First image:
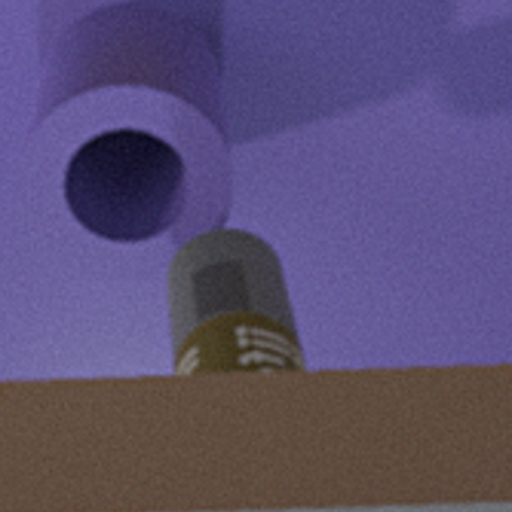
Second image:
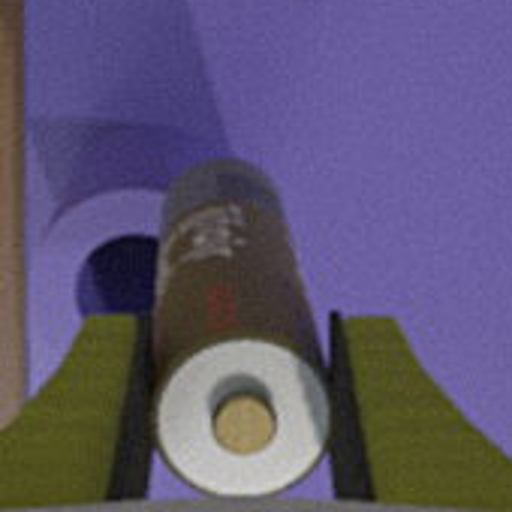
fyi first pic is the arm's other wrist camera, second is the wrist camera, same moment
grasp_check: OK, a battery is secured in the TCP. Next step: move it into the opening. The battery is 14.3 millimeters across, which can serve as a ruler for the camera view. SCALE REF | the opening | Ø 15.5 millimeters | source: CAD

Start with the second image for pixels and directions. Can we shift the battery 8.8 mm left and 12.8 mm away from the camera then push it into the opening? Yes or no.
No. Swing the battery's tail end 2° left and 2° away from the camera, pivoting on its tip. Then make that move, and guide it straight in.

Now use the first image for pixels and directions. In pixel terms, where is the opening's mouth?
[126, 186]

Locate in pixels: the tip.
[224, 278]

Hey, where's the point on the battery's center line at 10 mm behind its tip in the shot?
[233, 330]

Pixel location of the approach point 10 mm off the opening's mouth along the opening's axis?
[125, 228]

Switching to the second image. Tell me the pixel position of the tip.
[223, 215]

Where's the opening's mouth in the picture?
[138, 293]

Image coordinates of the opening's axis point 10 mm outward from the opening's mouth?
[131, 328]

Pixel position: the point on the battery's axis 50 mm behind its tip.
[243, 419]

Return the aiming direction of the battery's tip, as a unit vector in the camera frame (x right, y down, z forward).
[-0.05, -0.26, 0.97]

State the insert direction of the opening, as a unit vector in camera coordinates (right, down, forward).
[0.00, -0.29, 0.96]

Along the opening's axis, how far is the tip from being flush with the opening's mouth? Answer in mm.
4.3 mm

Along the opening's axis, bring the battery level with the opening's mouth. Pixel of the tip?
[223, 203]

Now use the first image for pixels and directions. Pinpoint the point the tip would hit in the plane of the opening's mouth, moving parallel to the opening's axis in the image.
[222, 258]
